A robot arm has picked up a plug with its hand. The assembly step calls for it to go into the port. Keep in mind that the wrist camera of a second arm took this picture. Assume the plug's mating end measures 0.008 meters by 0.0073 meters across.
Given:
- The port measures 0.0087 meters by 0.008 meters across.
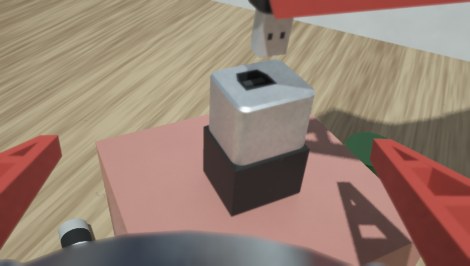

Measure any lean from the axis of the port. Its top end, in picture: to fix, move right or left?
left
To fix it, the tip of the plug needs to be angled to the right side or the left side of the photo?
It needs to be angled to the right side.
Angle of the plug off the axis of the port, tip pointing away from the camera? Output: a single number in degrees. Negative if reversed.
0
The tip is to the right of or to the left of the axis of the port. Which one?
right
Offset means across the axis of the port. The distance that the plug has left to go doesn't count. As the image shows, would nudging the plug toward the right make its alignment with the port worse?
Yes
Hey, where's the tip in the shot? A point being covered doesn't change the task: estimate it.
(265, 49)
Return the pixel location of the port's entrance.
(254, 79)
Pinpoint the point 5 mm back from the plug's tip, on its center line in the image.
(268, 32)
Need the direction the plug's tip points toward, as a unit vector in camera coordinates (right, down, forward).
[-0.11, 0.76, 0.64]
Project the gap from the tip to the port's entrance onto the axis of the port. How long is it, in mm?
11.0 mm
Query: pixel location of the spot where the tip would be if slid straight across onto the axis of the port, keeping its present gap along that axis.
(257, 43)
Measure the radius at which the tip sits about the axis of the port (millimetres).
3.8
